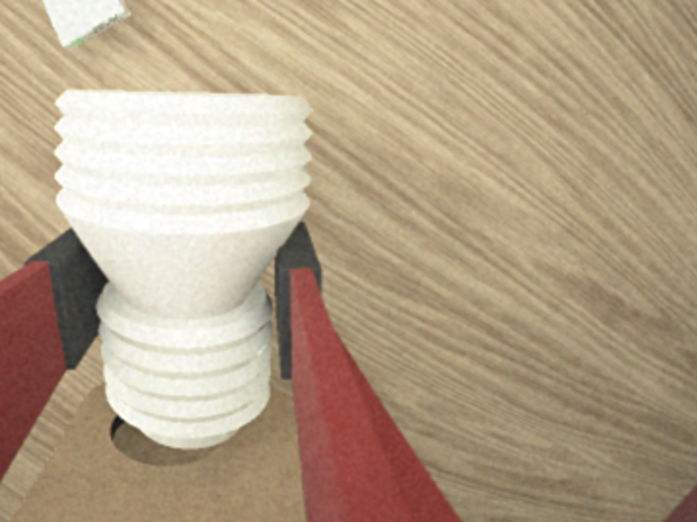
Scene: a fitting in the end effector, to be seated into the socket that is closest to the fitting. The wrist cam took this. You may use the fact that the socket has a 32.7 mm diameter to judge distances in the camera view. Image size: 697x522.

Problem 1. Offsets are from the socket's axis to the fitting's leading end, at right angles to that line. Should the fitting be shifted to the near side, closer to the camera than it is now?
No
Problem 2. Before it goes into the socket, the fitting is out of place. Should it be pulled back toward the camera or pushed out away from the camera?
Pushed out
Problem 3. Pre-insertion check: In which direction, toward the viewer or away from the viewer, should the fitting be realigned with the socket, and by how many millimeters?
Away from the viewer, 3.0 mm
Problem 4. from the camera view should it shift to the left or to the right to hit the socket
to the left
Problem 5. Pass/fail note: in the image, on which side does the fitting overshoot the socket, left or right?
Right
